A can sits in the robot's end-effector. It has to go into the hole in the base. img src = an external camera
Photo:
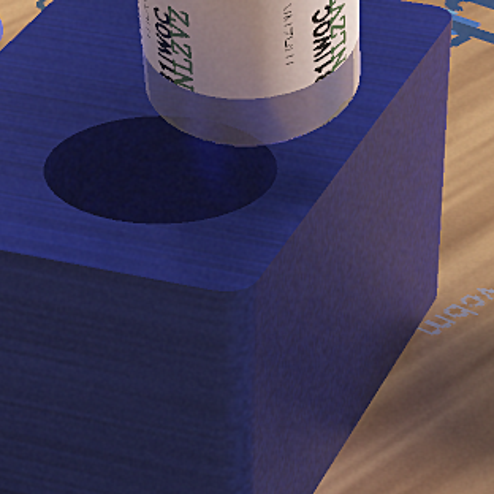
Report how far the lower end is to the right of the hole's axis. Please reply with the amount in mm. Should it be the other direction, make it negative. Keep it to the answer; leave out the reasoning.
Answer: 14
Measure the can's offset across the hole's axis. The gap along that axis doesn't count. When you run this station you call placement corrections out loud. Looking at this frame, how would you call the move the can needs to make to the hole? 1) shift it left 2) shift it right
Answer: 1
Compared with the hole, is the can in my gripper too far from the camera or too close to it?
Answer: It's too far from the camera.
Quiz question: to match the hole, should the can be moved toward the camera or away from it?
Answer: Toward it
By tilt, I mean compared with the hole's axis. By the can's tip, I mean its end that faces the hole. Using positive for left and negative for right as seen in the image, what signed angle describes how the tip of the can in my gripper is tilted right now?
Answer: -3°
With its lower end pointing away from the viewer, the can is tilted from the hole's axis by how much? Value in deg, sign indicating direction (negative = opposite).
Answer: 13
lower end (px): (252, 85)
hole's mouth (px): (160, 168)
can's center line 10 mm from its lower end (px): (249, 33)
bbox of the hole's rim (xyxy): [43, 115, 277, 223]
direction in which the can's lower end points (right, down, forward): [0.08, 0.69, 0.72]
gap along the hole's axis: 8 mm
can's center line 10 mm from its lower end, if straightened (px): (253, 25)
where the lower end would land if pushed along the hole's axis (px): (252, 130)
